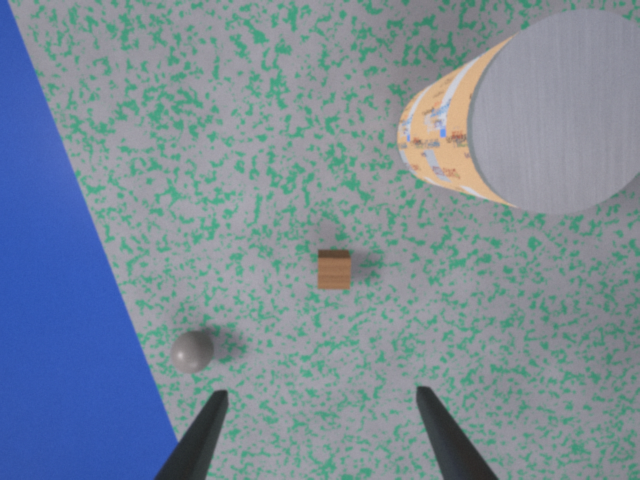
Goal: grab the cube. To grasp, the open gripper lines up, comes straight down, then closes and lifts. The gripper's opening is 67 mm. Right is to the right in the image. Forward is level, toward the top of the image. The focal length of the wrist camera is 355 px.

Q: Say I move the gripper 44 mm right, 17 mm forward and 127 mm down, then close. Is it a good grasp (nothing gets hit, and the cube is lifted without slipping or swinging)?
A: No.

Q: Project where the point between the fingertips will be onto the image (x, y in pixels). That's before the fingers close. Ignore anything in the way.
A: [383, 252]

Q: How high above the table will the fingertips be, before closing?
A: 12 mm

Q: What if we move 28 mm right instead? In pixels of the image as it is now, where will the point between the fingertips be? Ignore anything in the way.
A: [399, 396]

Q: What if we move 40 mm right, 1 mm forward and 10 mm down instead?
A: [425, 377]
